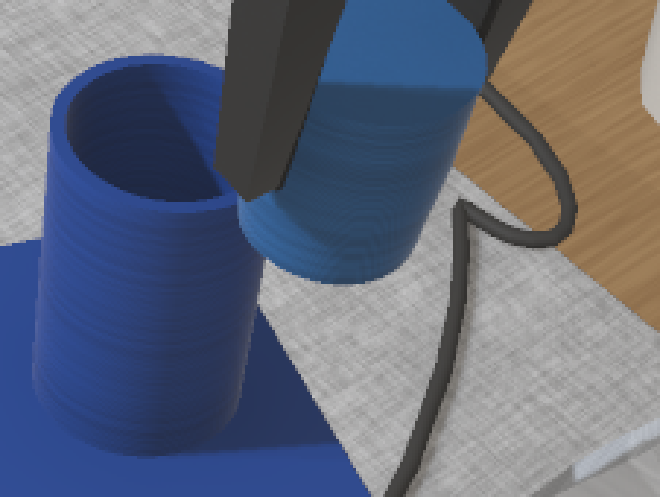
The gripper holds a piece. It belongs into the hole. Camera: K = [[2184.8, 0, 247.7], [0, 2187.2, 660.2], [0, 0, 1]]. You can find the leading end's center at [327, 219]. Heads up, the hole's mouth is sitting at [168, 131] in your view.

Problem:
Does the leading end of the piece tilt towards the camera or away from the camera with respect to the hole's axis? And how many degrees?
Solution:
0°
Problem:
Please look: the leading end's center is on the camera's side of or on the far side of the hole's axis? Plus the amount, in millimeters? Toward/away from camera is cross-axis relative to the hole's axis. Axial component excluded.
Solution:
18.3 mm to the camera's side
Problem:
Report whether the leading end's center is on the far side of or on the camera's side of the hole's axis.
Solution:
Camera's side
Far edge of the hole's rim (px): [181, 66]
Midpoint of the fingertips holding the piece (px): [352, 131]
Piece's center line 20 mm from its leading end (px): [353, 112]
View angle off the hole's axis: 50°
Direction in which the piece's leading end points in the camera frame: [-0.15, 0.58, 0.80]
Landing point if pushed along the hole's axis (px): [323, 240]
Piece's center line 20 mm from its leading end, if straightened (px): [350, 111]
